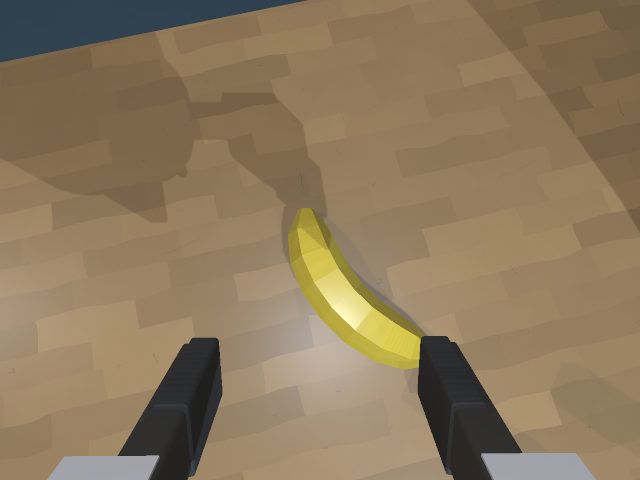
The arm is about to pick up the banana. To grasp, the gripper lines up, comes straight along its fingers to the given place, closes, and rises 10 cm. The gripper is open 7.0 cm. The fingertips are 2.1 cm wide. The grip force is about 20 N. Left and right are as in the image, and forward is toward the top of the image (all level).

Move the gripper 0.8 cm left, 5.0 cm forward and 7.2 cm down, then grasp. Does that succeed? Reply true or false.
false

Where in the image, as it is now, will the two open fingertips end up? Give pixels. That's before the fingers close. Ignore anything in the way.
(240, 266) and (370, 265)

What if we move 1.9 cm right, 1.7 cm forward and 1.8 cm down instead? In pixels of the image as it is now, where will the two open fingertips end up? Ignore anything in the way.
(279, 322) and (452, 321)

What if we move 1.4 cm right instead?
(262, 366) and (459, 365)
